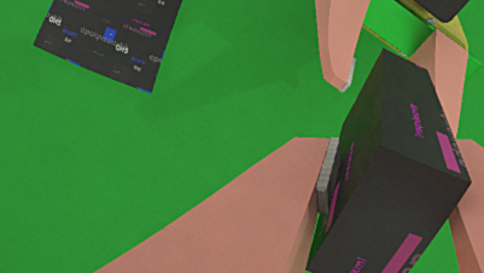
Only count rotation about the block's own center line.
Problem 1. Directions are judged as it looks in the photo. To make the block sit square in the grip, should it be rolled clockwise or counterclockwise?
Counterclockwise

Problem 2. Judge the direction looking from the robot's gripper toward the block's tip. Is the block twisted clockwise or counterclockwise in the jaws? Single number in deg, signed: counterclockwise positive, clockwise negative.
-26

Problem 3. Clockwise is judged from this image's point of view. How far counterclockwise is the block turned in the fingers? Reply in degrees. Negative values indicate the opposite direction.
-26
